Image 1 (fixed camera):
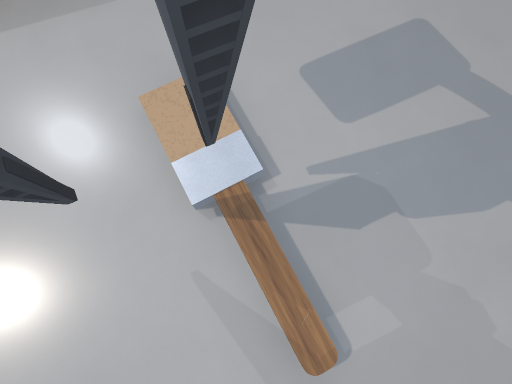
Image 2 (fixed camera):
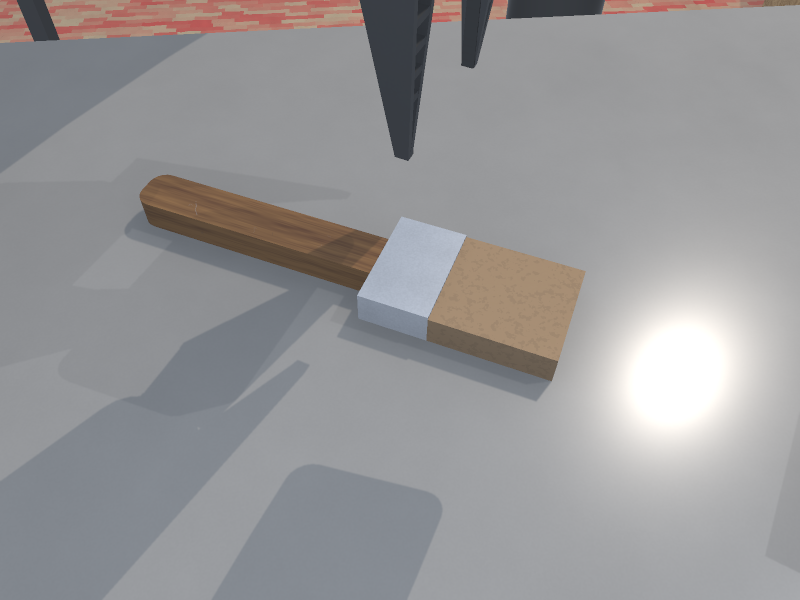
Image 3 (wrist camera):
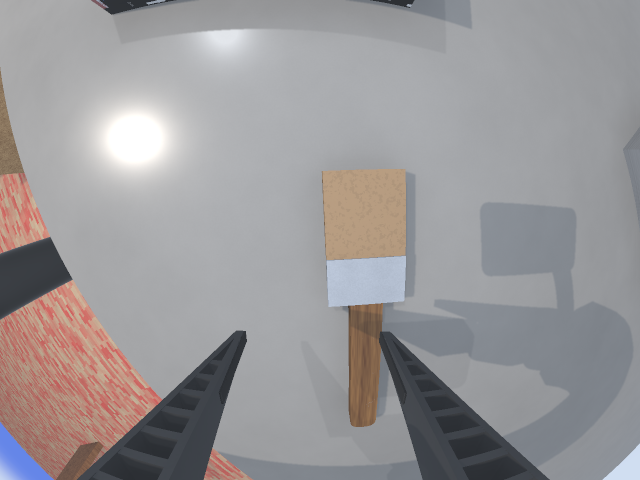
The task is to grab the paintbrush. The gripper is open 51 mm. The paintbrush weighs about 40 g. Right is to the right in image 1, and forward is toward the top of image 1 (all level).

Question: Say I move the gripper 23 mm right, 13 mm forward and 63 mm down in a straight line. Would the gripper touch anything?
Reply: Yes.
